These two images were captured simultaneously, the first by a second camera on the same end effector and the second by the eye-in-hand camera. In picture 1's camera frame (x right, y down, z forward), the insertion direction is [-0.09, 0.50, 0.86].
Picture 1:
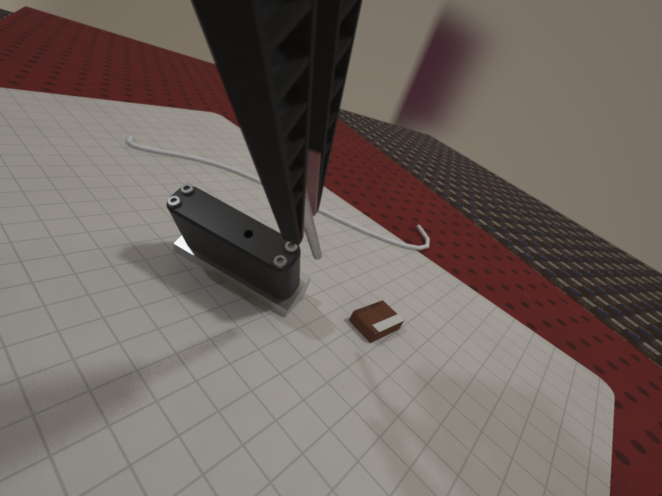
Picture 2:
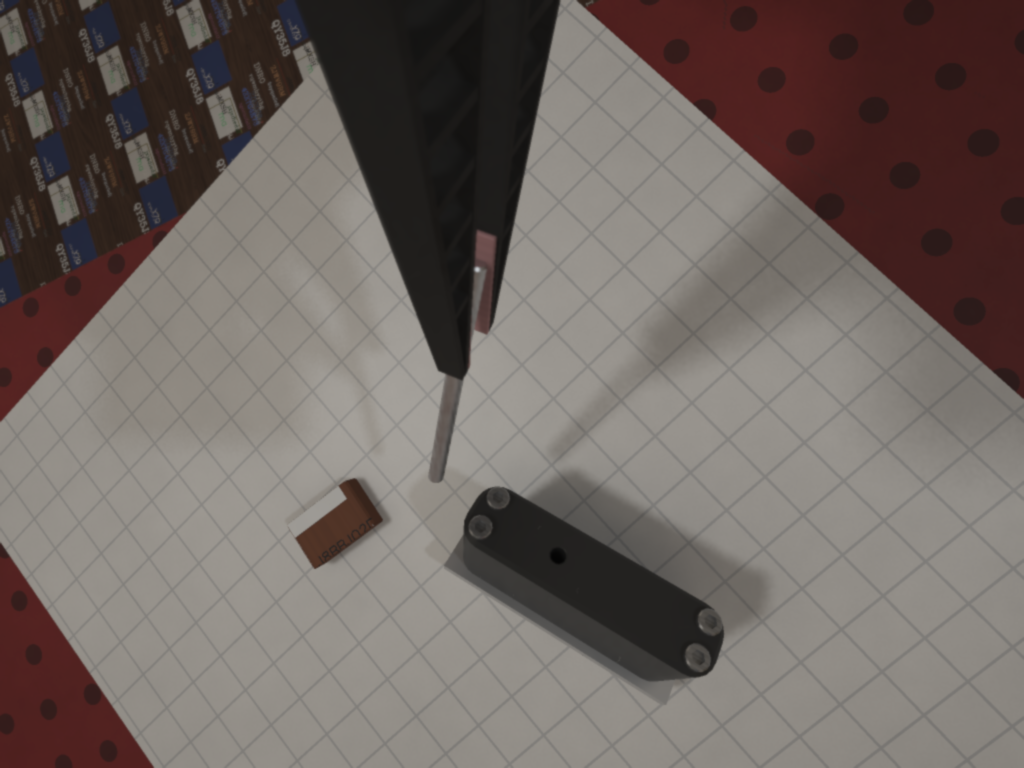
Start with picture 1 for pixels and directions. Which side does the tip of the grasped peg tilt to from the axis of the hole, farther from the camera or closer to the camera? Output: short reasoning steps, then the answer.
If it were straight, the grasped peg would be seen about 29° from end-on
It's seen about 16° from end-on
Its tail end leans 29 - 16 = 13° closer to the camera, so its tip points farther from the camera
Final answer: Farther
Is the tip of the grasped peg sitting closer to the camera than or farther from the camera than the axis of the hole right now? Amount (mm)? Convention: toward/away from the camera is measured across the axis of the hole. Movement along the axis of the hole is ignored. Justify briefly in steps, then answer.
Picture 1: tip at (317, 255), hole at (248, 233)
Picture 2: tip at (435, 477), hole at (558, 555)
Let g be the gap along the axis, d the offset away from picture 1's camera, and s the offset to the right in picture 1
s ≈ 31.1 mm
In picture 1 it looks -15.4 mm out along the axis: 0.54 g + 0.83 d - 0.14 s = -15.4
In picture 2 it looks -3.1 mm out along the axis: 0.27 g - 0.69 d - 0.67 s = -3.1
Solving: g = 11.9 mm, d = -21.0 mm
Final answer: 21.0 mm closer
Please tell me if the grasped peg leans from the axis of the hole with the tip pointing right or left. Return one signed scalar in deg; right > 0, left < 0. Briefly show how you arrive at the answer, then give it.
Tip at (317, 255)
30 mm back along its center line: (311, 233)
If it were straight, that would be at (321, 217)
The difference has a component of 12.3 px left
At about 2.71 px/mm, that's 12.3 / 2.71 = 4.5 mm
Its tail end leans asin(4.5 / 30) = 9° that way, so its tip points right
Final answer: 9
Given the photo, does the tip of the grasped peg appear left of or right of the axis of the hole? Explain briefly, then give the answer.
Tip at (317, 255), hole at (248, 233)
Gap along the axis ≈ 11.5 mm
Pushed straight in, it lands at (316, 267)
Its miss has a component of 65.4 px right
Scale that way ≈ 2.1 px/mm
Offset = 65.4 / 2.1 = 31.1 mm
Final answer: Right
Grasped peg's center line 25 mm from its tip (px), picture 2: (447, 417)
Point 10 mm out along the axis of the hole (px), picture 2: (564, 546)
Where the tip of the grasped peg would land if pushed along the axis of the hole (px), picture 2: (437, 491)
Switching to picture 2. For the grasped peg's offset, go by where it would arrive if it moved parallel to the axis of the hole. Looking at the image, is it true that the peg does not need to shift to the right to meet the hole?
No
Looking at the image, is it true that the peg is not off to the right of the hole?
Yes
